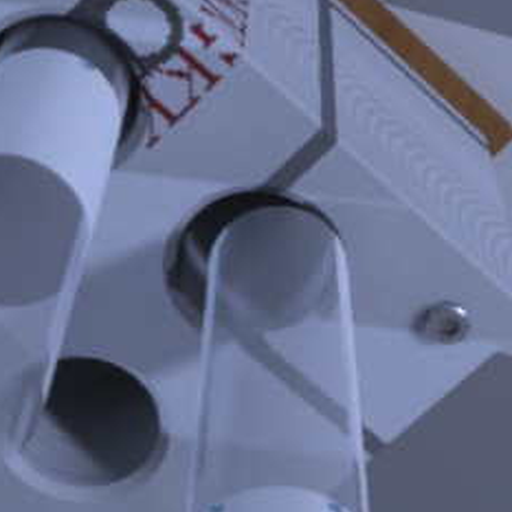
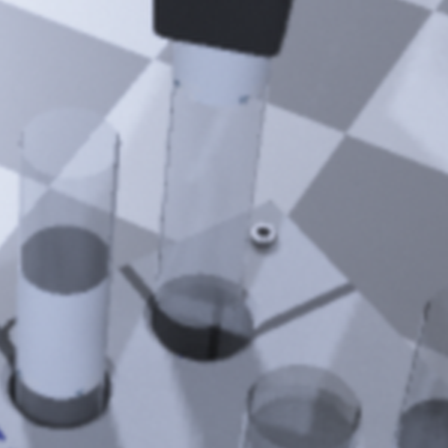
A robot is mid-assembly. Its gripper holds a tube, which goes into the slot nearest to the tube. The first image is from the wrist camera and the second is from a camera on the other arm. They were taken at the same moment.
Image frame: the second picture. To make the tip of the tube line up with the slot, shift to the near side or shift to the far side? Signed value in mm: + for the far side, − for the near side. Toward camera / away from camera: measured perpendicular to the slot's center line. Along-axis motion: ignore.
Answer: -2
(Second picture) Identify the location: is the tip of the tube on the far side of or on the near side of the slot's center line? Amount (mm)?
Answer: 2 mm to the far side
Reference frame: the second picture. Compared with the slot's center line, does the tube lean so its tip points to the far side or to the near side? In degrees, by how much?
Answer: 1 degree to the near side
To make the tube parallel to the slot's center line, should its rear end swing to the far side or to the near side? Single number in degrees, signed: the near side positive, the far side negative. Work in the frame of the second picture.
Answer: +1
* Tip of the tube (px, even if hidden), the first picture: (278, 263)
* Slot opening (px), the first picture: (255, 268)
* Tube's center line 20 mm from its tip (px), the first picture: (277, 385)
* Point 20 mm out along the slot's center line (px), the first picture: (247, 392)
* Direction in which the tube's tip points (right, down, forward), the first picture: [-0.01, -0.38, 0.93]
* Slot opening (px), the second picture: (202, 317)
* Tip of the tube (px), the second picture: (197, 297)
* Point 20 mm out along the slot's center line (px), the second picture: (214, 218)
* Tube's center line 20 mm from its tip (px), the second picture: (207, 195)
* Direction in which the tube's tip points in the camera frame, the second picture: [0.06, 0.66, 0.75]
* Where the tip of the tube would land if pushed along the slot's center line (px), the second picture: (196, 304)
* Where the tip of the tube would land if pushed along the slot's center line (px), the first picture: (278, 255)
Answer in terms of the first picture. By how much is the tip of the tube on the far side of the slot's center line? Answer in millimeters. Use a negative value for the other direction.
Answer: -1
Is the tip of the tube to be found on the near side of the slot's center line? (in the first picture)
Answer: Yes
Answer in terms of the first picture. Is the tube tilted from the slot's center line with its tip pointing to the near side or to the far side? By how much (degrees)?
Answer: 1 degree to the far side
